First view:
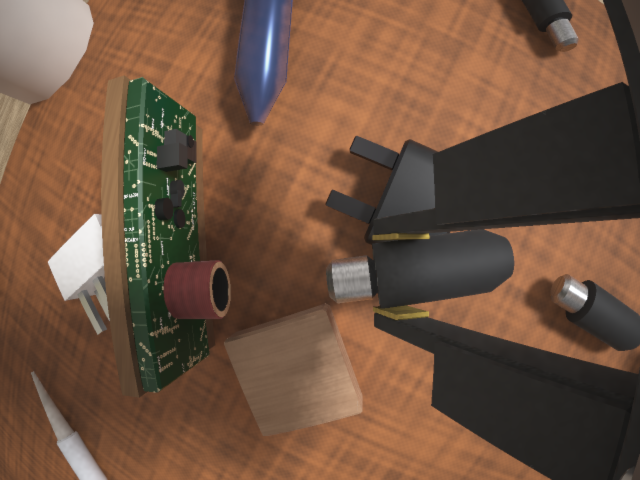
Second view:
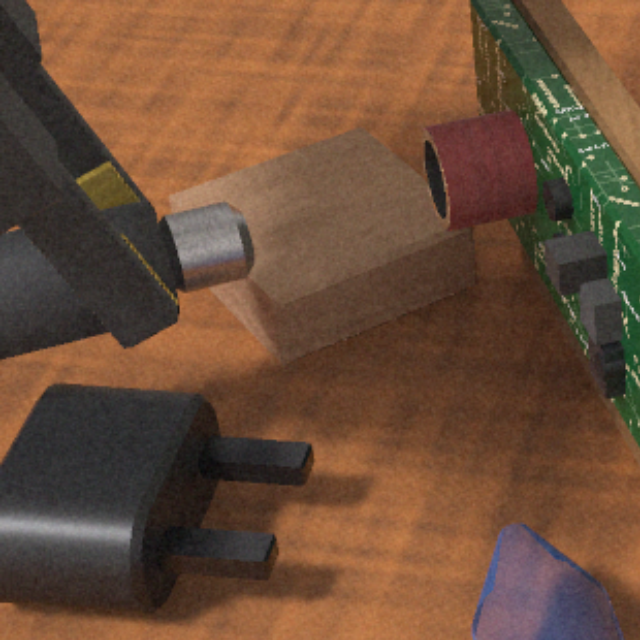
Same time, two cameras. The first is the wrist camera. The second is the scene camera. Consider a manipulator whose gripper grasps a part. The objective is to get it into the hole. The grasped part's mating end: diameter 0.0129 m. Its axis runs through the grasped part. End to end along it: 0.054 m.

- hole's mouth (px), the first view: (220, 289)
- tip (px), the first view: (328, 282)
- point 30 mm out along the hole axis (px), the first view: (319, 284)
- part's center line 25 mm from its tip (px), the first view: (413, 271)
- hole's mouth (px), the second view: (435, 179)
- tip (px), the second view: (246, 237)
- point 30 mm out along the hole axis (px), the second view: (257, 216)
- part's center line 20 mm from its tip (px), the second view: (125, 266)
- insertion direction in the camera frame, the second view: [0.93, -0.24, 0.26]
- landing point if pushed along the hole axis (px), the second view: (437, 197)
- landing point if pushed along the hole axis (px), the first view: (224, 287)
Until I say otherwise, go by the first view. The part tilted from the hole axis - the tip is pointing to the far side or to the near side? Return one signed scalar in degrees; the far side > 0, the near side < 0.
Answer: +0.6
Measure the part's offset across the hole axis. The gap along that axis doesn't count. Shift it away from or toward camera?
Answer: Toward
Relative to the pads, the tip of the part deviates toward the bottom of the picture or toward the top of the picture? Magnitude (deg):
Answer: down, 6.9°
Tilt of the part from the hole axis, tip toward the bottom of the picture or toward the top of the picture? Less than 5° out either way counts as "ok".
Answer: ok
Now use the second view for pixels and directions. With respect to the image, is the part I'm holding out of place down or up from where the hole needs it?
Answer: down
